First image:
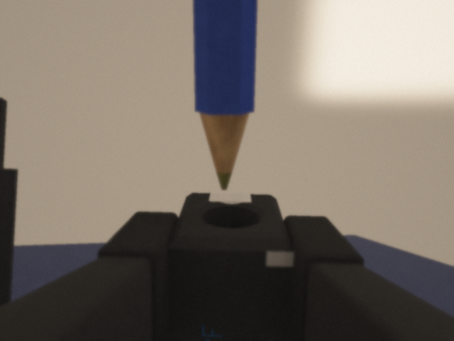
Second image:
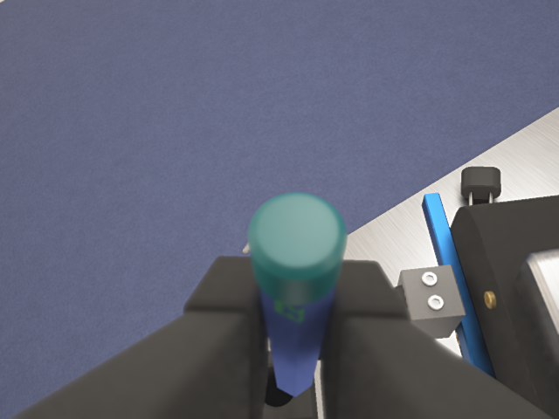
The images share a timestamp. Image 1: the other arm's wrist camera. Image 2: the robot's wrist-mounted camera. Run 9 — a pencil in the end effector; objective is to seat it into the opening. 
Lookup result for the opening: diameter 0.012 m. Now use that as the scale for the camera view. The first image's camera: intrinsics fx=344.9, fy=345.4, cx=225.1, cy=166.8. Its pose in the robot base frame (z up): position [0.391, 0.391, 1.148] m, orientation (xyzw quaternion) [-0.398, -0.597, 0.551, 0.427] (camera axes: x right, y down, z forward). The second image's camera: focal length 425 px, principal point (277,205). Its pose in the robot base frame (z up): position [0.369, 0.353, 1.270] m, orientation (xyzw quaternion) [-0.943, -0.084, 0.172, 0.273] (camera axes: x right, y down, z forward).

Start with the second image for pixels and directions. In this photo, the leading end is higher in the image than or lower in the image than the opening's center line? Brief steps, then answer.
Leading end at (293,384), opening at (276,385)
Gap along the axis ≈ 7.0 mm
Pushed straight in, it lands at (293,389)
Its miss has a component of 3.8 px down in the image
Scale that way ≈ 3.49 px/mm
Offset = 3.8 / 3.49 = 1.1 mm
So: Lower

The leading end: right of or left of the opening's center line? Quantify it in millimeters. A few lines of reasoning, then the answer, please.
Leading end at (293,384), opening at (276,385)
Gap along the axis ≈ 7.0 mm
Pushed straight in, it lands at (293,389)
Its miss has a component of 17.1 px right
Scale that way ≈ 3.26 px/mm
Offset = 17.1 / 3.26 = 5.2 mm
So: 5.2 mm right

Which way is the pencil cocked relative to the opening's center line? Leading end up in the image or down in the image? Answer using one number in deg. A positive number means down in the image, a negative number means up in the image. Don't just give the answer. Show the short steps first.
Leading end at (293,384)
50 mm back along its center line: (294,341)
If it were straight, that would be at (294,338)
The difference has a component of 2.9 px down in the image
At about 5.26 px/mm, that's 2.9 / 5.26 = 0.6 mm
Its tail end leans asin(0.6 / 50) = 1° that way, so its leading end points up in the image
So: -1
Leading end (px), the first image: (224,189)
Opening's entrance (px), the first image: (230,213)
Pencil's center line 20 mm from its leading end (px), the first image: (224,77)
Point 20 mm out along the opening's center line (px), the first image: (233,115)
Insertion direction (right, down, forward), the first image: [-0.02, 0.96, 0.27]
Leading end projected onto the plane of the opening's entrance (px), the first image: (223,224)
